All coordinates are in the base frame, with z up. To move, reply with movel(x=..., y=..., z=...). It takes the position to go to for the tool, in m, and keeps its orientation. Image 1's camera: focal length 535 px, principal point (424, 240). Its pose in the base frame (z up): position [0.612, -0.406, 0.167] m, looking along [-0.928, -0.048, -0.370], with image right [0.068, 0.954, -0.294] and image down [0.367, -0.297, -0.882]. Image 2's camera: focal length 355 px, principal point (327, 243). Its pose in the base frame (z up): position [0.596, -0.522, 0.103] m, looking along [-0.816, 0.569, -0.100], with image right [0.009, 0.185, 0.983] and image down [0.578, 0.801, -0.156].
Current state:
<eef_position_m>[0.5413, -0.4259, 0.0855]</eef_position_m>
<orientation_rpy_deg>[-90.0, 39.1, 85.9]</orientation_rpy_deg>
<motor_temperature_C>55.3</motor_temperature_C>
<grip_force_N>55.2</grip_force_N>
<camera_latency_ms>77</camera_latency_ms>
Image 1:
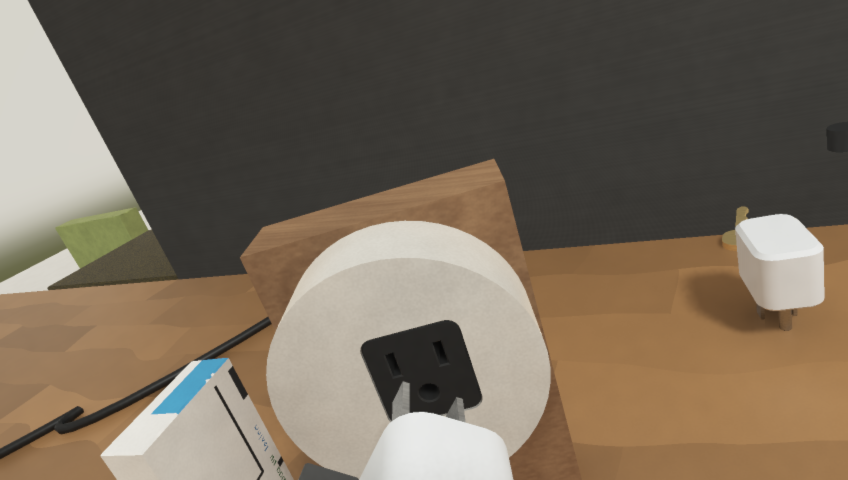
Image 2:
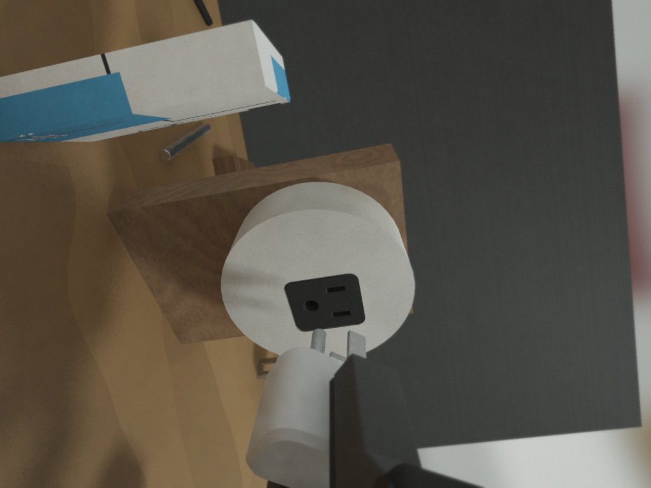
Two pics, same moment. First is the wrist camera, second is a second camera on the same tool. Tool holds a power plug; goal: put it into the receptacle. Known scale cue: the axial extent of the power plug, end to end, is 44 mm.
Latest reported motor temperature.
55.3 C
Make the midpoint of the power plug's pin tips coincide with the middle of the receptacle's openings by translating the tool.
movel(x=0.5227, y=-0.4247, z=0.0823)
